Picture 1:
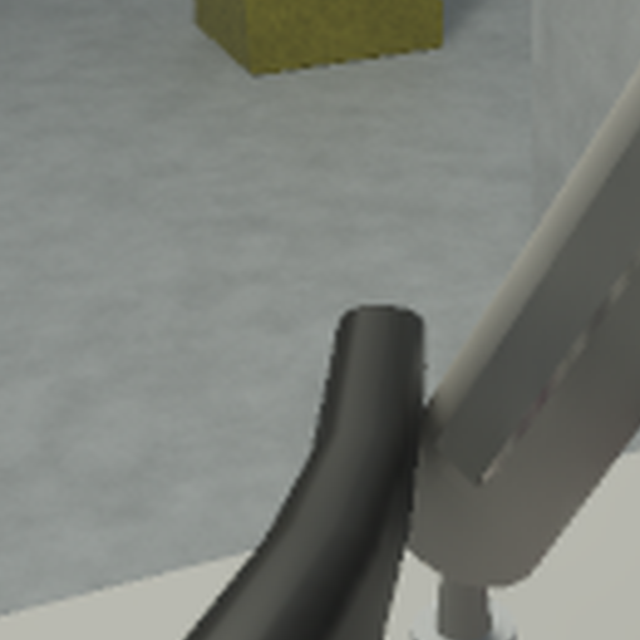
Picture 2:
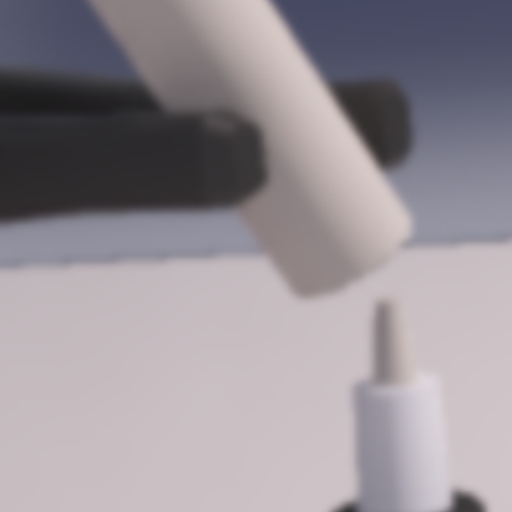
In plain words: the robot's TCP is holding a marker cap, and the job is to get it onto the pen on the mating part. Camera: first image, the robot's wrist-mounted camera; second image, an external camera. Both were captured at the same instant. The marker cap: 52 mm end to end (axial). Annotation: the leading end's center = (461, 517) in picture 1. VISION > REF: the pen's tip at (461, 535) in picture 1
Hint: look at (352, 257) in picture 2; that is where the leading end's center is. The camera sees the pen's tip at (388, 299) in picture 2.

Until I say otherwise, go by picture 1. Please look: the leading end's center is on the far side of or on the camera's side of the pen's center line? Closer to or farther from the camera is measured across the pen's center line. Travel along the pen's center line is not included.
Camera's side
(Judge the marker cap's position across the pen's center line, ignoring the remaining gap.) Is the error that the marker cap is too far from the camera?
No
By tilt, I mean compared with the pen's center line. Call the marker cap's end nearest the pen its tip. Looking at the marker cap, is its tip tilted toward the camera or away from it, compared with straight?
away
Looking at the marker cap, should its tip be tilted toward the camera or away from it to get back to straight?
toward
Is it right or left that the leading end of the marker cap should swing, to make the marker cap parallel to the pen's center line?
Right
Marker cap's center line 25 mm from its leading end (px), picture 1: (627, 275)
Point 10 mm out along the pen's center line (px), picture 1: (458, 419)
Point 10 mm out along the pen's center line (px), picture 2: (380, 195)
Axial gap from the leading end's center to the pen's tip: 4.0 mm
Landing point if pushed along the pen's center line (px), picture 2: (355, 297)
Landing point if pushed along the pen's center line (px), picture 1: (462, 564)
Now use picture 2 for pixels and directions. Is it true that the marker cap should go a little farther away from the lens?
No
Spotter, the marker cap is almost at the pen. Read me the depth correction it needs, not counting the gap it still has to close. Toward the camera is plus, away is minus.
+2.2 mm
